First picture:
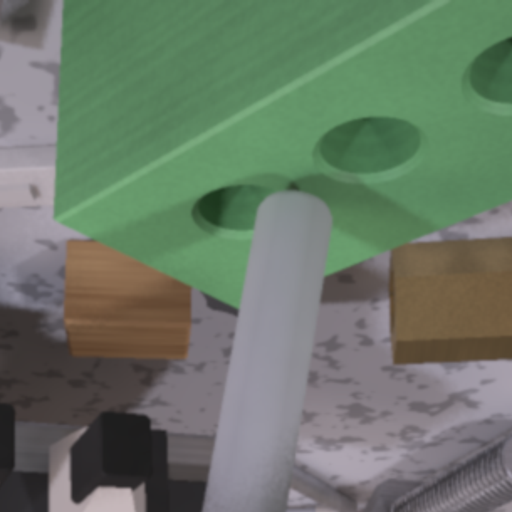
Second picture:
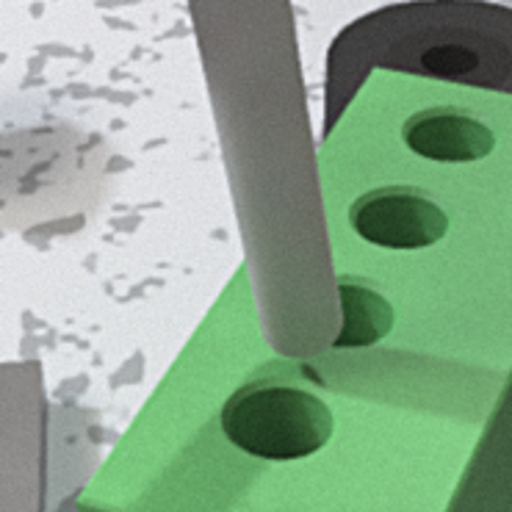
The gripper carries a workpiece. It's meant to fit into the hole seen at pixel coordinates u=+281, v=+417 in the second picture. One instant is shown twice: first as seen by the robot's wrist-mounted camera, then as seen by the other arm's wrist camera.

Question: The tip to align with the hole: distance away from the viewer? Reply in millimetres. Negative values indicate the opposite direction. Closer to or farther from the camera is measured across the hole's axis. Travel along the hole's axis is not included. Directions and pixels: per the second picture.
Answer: -10.0
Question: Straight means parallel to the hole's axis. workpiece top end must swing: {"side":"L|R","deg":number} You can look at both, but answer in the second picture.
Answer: {"side":"R","deg":9}
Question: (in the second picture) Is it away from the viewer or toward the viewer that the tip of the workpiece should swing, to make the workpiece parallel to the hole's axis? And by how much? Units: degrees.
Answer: 3 deg toward
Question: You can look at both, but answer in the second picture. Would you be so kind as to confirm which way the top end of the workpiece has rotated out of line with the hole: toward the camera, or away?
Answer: Toward
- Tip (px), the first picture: (296,210)
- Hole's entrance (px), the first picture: (243,213)
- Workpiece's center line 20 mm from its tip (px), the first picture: (271,354)
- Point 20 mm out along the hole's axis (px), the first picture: (244,351)
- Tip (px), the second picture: (303,331)
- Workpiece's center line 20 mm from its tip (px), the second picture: (276,195)
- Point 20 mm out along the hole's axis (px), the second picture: (283,277)
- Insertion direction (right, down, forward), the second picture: [0.05, 0.64, 0.76]
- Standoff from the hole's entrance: 4.3 mm
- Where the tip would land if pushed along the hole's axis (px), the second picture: (302,359)
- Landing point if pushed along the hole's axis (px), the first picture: (295,180)
